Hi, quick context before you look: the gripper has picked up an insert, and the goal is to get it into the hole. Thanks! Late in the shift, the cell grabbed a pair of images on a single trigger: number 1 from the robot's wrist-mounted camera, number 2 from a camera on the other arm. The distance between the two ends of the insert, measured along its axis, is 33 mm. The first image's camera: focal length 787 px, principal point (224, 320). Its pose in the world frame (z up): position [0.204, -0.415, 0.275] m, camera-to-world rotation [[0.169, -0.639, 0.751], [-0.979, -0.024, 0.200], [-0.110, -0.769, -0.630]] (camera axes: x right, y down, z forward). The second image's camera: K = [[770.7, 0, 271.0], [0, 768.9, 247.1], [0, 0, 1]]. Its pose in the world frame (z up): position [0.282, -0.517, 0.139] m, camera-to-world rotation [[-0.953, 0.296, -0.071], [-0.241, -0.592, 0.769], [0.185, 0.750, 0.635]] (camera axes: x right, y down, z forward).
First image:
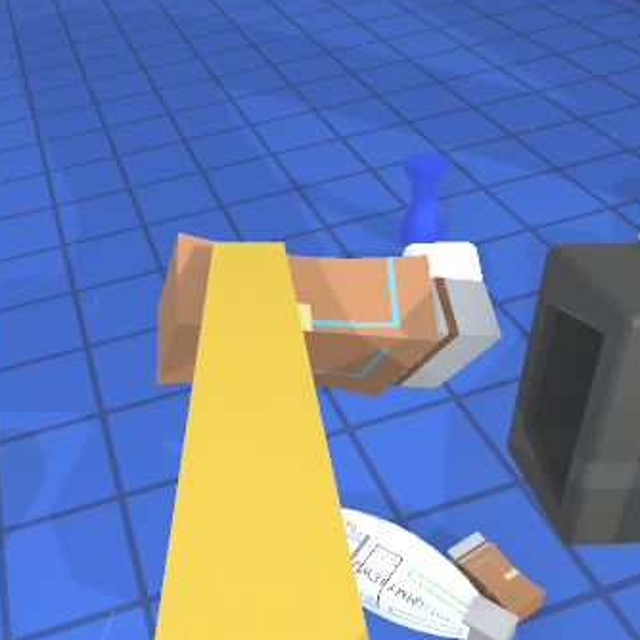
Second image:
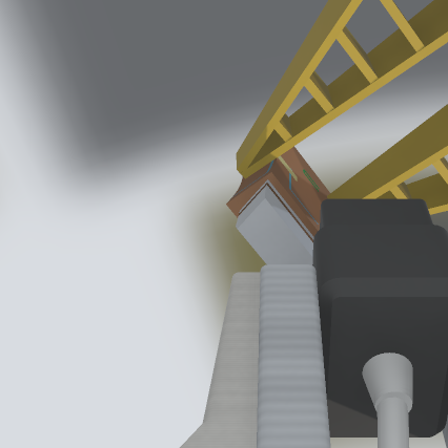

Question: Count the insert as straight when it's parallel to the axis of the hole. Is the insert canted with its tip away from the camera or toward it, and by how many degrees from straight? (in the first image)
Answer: Tip away from the camera, 8°
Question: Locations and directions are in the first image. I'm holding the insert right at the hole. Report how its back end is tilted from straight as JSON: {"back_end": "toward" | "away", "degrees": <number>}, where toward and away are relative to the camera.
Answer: {"back_end": "toward", "degrees": 8}
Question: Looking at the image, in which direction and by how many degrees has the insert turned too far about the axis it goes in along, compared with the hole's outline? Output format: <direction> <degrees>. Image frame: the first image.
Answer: clockwise 38
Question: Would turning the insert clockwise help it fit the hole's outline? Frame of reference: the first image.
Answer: No.
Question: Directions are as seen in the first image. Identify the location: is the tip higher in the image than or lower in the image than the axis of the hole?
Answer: Higher
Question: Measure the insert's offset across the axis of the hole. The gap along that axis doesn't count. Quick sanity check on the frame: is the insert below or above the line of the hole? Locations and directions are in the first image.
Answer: Above
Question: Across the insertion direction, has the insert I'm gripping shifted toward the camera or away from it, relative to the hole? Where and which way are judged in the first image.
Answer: It has shifted away from the camera.
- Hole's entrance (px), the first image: (556, 393)
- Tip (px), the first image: (464, 334)
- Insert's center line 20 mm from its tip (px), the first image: (288, 322)
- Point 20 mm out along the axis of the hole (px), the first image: (344, 400)
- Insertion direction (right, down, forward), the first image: [1.00, -0.03, 0.05]
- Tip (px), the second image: (276, 244)
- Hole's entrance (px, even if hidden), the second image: (368, 266)
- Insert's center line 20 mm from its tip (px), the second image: (282, 198)
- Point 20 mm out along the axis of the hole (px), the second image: (356, 202)
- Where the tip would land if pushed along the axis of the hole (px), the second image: (276, 258)
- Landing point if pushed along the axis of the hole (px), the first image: (498, 333)
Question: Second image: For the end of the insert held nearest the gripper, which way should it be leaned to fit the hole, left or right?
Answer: left
